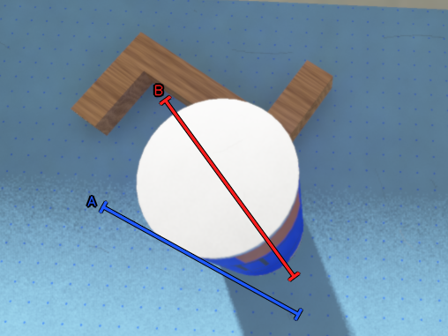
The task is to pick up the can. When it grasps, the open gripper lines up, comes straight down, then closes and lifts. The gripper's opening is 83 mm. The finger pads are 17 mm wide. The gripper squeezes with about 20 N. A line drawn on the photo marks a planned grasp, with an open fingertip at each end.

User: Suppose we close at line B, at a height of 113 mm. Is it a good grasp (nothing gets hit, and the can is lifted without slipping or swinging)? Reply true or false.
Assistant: true
